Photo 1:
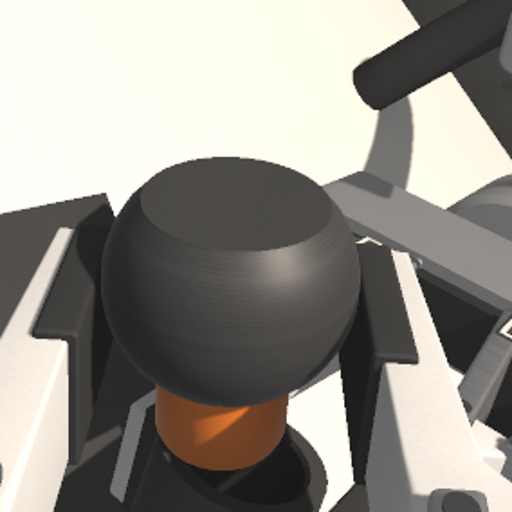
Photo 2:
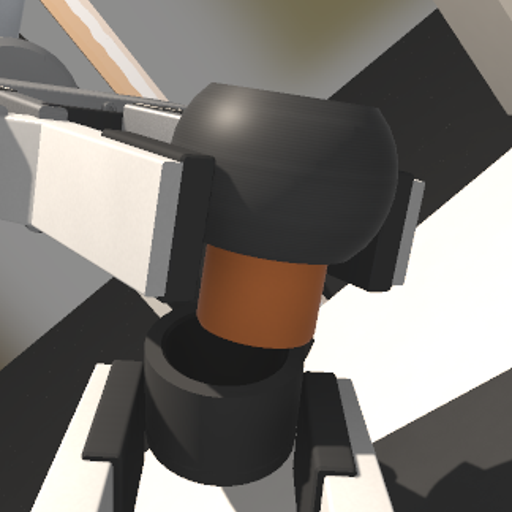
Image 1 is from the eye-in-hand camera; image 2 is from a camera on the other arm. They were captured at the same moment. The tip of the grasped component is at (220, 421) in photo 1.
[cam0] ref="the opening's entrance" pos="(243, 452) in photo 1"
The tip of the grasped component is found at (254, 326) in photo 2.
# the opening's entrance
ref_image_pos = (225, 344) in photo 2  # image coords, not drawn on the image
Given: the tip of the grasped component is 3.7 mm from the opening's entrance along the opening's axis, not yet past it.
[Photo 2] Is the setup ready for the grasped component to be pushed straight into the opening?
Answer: Not yet. Tilt the grasped component's tail end 5° left and 17° toward the camera, pivoting on its leading end. Shift the grasped component 6.0 mm left and 1.9 mm toward the camera. Then push it straight in.
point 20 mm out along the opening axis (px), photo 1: (277, 360)
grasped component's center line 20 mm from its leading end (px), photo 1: (226, 335)
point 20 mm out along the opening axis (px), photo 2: (229, 262)
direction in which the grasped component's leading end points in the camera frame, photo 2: [-0.15, 0.97, 0.20]
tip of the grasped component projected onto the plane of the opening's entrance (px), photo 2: (253, 341)
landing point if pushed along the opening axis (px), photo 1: (214, 437)
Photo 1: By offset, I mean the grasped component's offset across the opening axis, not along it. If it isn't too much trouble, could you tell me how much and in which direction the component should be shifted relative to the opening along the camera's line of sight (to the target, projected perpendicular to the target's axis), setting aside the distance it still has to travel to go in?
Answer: 0.8 mm toward the camera
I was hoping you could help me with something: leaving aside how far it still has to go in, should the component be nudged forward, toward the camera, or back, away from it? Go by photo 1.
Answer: forward
